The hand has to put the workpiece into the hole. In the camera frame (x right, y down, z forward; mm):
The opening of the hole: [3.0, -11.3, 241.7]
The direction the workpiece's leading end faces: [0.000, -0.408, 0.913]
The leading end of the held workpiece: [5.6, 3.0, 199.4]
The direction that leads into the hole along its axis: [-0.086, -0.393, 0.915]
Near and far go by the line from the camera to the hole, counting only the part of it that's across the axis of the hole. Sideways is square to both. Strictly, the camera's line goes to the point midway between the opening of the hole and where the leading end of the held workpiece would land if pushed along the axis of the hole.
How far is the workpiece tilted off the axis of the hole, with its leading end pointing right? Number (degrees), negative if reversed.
5
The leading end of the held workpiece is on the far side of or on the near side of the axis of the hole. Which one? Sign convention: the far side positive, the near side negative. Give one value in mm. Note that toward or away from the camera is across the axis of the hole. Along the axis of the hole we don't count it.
-3.8
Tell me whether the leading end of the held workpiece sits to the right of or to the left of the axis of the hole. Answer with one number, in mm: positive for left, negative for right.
0.3
